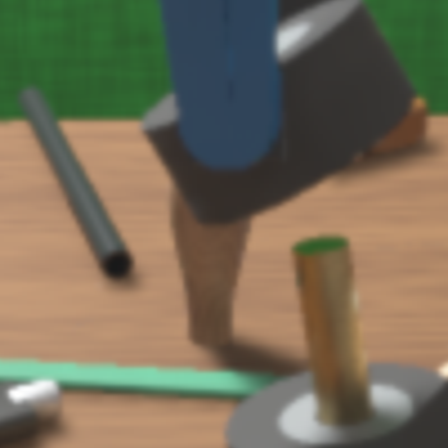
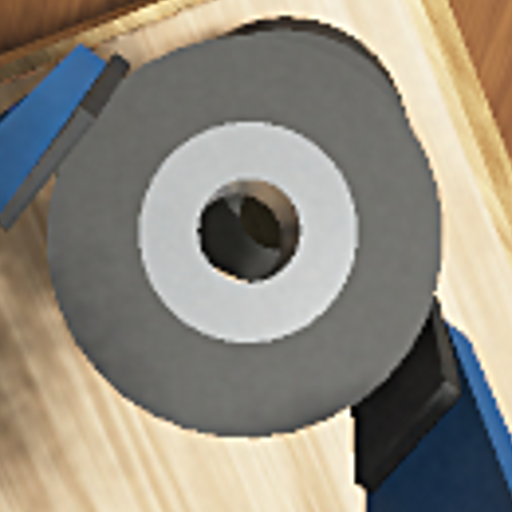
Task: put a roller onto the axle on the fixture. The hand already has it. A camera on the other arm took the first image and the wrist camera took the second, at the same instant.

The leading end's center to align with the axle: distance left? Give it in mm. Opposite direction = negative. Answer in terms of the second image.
-4.3

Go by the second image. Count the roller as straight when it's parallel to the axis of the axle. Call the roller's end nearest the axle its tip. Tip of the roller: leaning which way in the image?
Left

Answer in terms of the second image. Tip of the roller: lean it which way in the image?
Right

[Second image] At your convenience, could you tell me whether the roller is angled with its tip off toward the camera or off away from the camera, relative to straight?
Away

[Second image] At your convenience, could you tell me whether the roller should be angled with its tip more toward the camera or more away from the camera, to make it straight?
Toward

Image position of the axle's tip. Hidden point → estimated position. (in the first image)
(320, 244)

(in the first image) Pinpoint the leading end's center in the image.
(307, 157)

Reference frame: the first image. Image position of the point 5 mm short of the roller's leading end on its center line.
(292, 130)

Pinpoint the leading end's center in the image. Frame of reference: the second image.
(237, 239)

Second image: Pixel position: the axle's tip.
(276, 213)

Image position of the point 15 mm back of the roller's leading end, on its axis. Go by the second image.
(247, 231)

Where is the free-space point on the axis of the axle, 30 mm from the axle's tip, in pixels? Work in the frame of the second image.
(266, 293)

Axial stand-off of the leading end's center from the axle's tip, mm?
15.7 mm

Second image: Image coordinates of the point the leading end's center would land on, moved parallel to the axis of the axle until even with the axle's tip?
(245, 202)

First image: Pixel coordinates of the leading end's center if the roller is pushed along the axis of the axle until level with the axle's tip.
(322, 252)

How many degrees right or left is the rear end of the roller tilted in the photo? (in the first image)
22° left.
